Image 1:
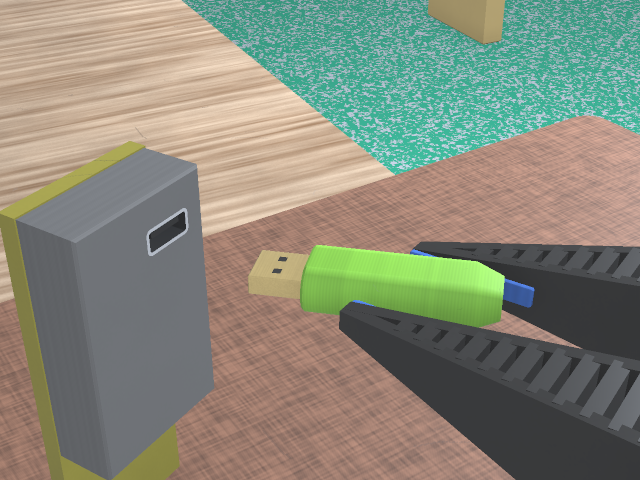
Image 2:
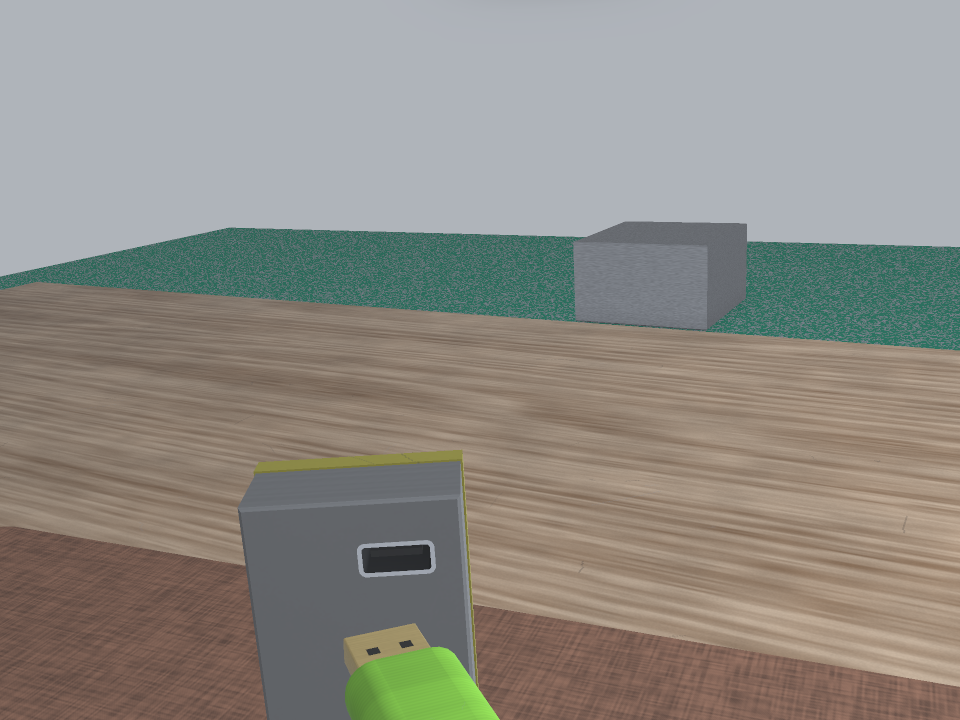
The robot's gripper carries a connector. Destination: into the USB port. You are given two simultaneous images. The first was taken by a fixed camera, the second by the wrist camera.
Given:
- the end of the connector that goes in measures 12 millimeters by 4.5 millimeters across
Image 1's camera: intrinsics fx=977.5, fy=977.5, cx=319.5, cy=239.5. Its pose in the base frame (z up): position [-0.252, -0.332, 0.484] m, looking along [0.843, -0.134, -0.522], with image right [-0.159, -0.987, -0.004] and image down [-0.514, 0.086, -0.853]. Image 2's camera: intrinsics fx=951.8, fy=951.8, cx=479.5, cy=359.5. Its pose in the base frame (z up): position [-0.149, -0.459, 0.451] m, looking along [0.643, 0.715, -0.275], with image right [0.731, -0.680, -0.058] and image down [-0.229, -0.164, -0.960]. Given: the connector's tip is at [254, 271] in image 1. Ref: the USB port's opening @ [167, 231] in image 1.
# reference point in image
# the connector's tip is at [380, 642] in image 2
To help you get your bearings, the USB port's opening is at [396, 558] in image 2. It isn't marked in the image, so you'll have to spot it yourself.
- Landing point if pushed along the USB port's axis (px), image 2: [391, 565]
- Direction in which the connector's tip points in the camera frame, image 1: [-0.98, -0.10, 0.18]
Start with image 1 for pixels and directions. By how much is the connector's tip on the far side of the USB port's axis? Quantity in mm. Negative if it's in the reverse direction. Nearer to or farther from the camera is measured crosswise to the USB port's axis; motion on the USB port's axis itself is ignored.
0.0
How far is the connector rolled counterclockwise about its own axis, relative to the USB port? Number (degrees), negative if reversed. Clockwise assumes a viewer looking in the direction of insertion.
-3
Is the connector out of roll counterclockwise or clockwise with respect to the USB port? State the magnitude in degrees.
3° clockwise
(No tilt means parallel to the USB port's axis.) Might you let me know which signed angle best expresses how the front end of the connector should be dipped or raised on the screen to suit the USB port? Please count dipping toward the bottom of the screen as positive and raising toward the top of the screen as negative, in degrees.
-13°
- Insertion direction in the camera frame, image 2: [-0.02, -0.27, 0.96]
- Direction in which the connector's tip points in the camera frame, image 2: [-0.38, -0.23, 0.90]
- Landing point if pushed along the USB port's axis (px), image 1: [165, 238]
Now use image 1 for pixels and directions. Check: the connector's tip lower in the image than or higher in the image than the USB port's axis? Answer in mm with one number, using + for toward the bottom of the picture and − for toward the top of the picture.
1.7
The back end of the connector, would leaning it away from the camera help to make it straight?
No
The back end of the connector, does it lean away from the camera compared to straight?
Yes
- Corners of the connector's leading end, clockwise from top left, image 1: [261, 249], [262, 266], [247, 293], [247, 275]
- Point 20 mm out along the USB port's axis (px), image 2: [388, 616]
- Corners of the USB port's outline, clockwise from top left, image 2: [361, 548], [429, 544], [431, 569], [363, 573]
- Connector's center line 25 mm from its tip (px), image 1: [367, 283]
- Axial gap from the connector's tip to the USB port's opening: 25.6 mm
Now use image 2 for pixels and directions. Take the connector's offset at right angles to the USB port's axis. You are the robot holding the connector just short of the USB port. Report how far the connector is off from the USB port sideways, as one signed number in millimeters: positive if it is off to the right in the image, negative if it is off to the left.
-0.8 mm
